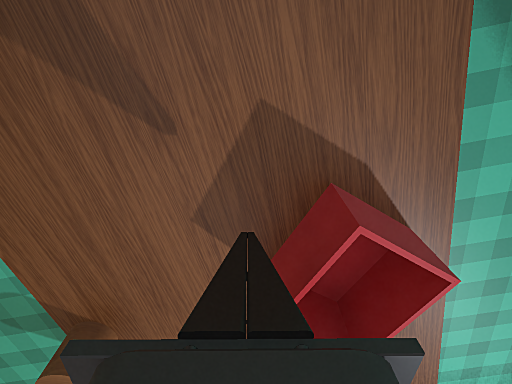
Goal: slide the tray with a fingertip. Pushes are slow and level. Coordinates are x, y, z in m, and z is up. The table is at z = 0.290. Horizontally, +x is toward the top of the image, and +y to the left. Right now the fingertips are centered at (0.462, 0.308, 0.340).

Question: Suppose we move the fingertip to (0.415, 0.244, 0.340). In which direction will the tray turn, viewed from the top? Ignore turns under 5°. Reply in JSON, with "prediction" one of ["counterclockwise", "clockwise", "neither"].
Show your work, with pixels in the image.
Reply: The push goes from (247, 236) to (344, 292).
In the image, it goes mostly right.
The center of mass is at (342, 269). Projected to the push's height, it's at (355, 297).
The push's line passes through the center of mass.
Pushing right, through the center of mass, slides it with almost no turn.
Answer: {"prediction": "neither"}

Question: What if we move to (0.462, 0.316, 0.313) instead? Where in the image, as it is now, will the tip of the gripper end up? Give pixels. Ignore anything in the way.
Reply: (235, 212)

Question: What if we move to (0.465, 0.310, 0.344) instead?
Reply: (243, 236)

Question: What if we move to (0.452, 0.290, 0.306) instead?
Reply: (273, 219)

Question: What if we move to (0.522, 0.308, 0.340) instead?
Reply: (245, 135)
